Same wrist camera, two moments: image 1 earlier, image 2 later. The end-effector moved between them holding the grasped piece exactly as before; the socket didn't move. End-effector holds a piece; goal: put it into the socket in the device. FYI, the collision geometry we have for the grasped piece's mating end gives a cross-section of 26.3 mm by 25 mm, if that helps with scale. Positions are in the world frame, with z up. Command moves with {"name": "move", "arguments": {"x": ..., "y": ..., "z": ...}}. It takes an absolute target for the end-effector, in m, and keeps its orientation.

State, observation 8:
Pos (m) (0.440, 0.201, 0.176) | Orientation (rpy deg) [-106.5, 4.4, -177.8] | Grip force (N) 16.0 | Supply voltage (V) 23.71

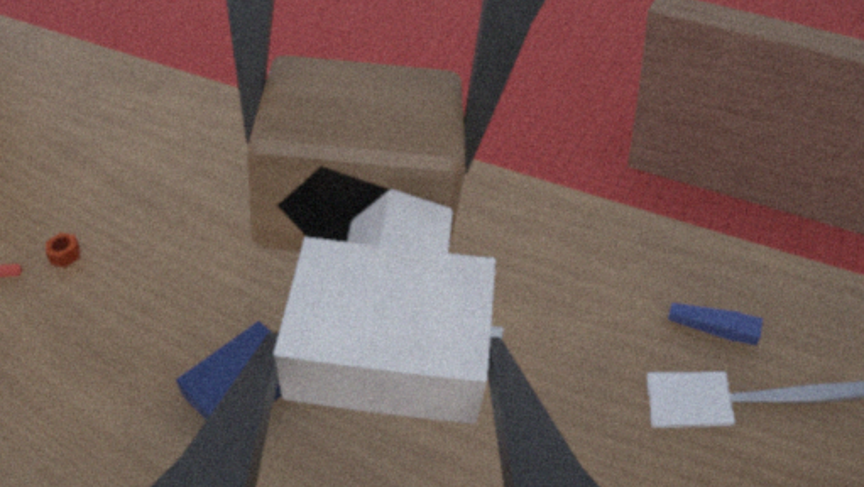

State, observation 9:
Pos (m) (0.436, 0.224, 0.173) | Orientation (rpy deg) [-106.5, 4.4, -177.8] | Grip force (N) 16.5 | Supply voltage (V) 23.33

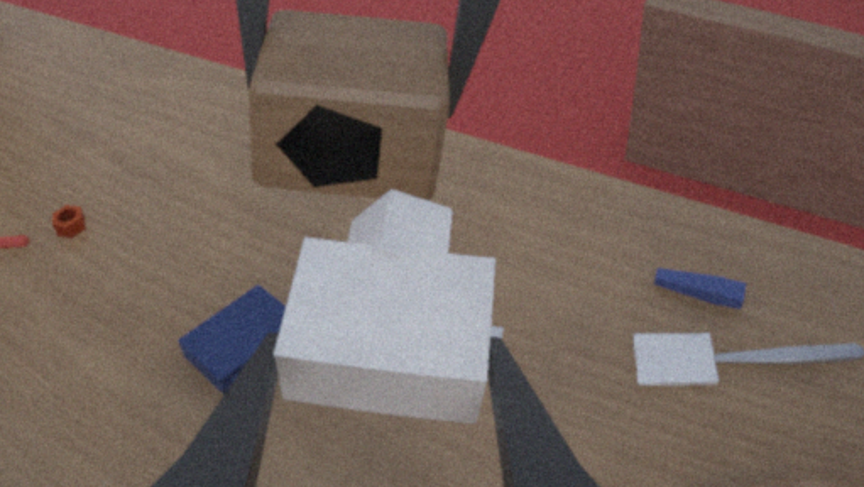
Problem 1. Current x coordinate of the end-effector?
0.436
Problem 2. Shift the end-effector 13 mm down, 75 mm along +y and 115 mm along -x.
{"name": "move", "arguments": {"x": 0.321, "y": 0.299, "z": 0.160}}
